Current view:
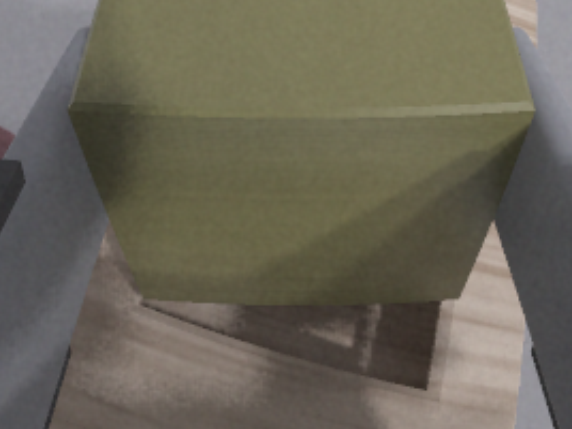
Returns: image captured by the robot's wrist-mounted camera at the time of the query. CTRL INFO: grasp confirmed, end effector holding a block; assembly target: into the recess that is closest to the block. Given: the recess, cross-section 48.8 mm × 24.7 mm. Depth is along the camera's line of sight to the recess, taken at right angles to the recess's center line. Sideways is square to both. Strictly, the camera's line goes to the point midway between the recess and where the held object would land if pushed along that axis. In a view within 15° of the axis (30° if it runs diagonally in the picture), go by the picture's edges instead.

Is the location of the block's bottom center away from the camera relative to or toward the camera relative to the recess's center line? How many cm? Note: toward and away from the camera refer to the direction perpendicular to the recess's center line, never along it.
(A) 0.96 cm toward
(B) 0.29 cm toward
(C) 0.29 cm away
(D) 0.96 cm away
C
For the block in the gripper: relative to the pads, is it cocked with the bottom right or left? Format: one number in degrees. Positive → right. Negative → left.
0.0
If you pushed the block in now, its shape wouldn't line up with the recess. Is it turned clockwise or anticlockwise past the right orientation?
It's turned anticlockwise past it.
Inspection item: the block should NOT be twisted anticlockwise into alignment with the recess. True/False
True
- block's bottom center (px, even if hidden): [301, 240]
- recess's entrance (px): [304, 287]
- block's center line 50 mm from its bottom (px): [301, 29]
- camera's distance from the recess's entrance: 13.0 cm
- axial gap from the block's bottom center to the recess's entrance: 0.90 cm
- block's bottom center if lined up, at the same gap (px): [317, 268]
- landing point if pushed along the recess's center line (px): [289, 261]
